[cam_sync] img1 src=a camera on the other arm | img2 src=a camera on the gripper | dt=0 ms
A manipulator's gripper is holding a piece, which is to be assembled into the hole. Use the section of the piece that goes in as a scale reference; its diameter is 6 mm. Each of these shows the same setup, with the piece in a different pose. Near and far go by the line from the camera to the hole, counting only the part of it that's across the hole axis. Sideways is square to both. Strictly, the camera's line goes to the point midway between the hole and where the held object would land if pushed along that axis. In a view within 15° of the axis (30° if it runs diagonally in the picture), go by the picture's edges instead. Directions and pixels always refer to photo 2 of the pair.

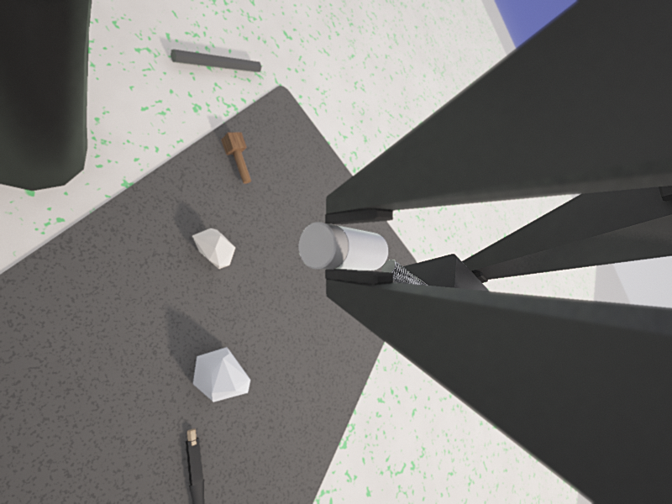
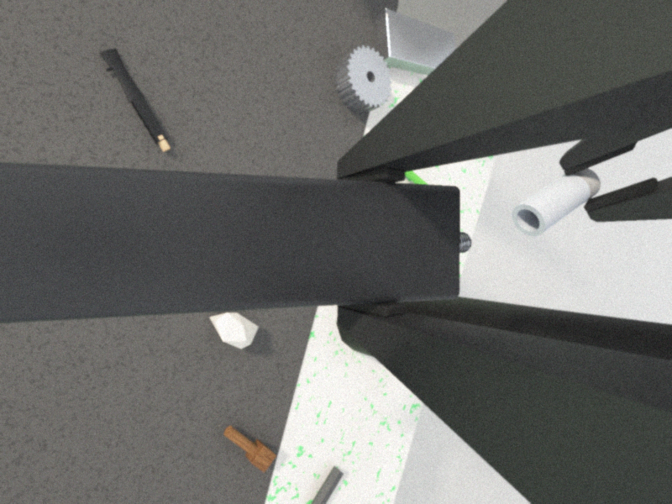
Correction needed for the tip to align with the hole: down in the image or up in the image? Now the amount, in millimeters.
down, 5.0 mm

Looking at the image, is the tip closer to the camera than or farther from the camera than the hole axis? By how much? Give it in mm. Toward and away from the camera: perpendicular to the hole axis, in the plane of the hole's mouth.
farther, 2.7 mm

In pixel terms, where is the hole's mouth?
(527, 220)

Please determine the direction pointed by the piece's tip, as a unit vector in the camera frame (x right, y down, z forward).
[0.82, -0.02, 0.57]

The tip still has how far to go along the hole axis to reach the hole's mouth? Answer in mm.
19.2 mm

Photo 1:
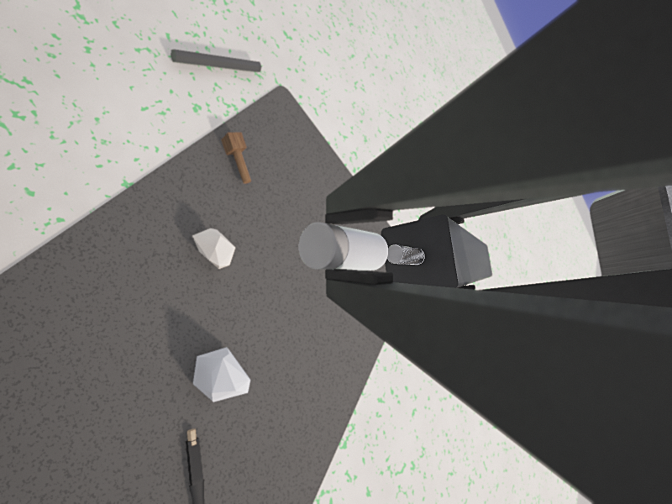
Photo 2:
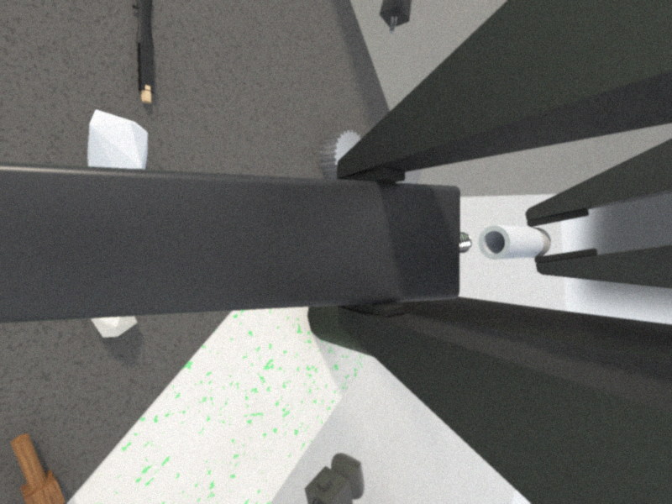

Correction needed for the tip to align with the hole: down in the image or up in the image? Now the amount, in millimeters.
0.0 mm

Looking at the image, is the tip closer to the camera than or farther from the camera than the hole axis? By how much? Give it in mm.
0.0 mm

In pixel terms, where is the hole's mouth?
(493, 242)

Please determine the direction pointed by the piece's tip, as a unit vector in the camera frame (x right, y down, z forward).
[0.82, -0.02, 0.57]

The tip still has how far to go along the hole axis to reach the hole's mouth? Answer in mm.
14.8 mm

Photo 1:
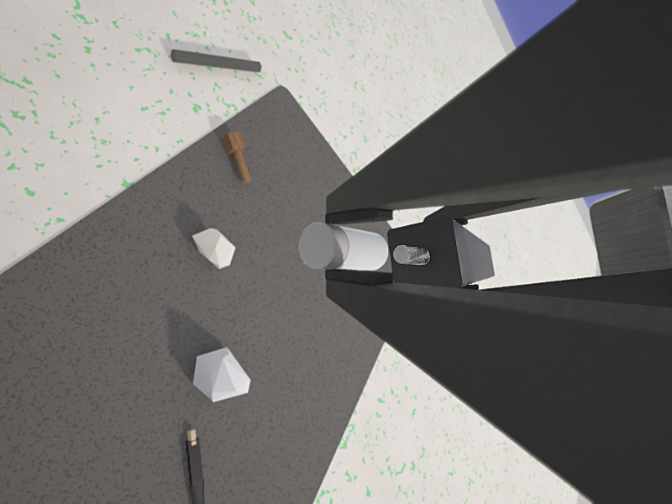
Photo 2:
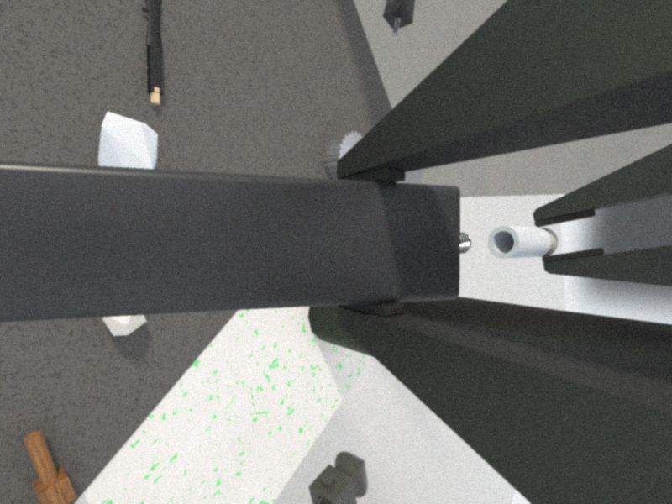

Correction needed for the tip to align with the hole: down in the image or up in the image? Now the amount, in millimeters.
up, 0.2 mm

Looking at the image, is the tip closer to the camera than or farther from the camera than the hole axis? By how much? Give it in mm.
0.0 mm

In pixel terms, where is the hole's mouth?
(502, 242)

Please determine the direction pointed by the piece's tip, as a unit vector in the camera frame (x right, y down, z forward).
[0.82, -0.01, 0.57]

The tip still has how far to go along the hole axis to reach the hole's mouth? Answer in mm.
19.9 mm

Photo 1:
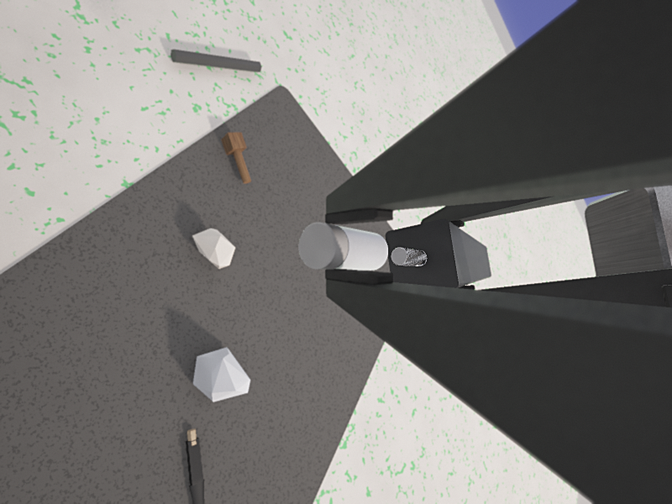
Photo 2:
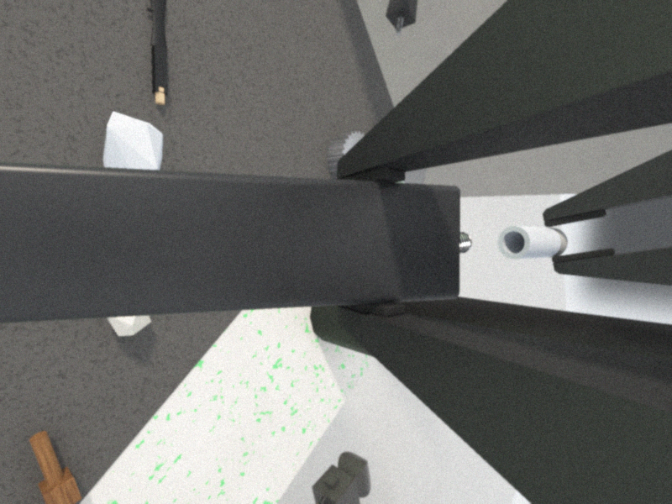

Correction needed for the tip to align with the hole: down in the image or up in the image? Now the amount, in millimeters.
0.0 mm

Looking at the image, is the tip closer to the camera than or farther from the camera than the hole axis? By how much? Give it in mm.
farther, 1.9 mm

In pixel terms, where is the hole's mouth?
(513, 242)

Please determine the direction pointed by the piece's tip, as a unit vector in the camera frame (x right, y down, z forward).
[0.82, -0.02, 0.57]

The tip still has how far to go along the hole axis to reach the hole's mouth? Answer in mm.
22.1 mm
